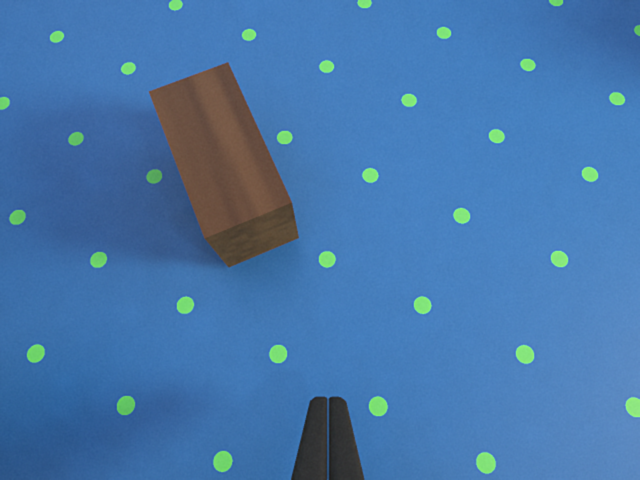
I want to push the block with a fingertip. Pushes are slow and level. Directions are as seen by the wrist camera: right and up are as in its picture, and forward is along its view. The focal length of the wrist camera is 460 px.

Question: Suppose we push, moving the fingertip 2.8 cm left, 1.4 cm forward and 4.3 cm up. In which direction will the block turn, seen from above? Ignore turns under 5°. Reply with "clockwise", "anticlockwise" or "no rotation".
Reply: clockwise
